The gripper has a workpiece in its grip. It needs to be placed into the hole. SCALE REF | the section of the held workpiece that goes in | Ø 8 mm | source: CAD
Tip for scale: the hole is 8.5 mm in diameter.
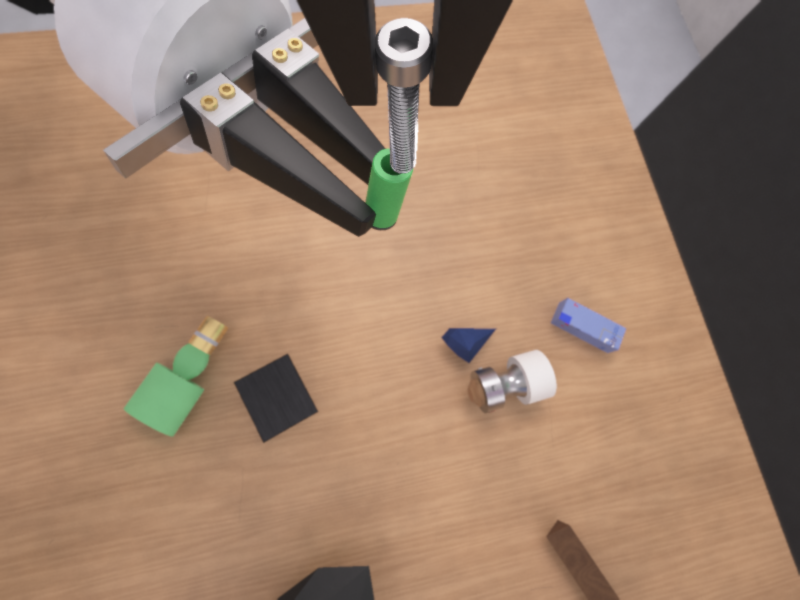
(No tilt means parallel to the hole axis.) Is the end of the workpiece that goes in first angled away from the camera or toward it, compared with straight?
away

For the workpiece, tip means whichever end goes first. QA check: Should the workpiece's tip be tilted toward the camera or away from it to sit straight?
The tip should be tilted 8° toward the camera.

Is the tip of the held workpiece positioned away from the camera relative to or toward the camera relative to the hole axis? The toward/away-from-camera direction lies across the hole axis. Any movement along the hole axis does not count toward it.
toward

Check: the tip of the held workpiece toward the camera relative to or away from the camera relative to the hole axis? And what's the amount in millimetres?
3.6 mm toward

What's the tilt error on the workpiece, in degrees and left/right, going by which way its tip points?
8° right

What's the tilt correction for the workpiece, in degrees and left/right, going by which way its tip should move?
8° left
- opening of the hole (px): (393, 164)
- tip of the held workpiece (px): (402, 162)
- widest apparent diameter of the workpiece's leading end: 25 px
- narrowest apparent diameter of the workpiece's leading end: 22 px
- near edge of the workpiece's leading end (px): (400, 173)
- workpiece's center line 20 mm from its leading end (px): (403, 123)
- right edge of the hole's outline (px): (405, 168)
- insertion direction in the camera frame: [-0.16, 0.35, 0.92]
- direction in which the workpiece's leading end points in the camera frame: [0.01, 0.25, 0.97]
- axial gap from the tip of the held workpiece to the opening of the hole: 6.7 mm
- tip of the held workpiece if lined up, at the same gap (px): (396, 151)
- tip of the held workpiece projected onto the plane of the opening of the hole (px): (399, 175)
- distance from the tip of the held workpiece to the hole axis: 4.5 mm
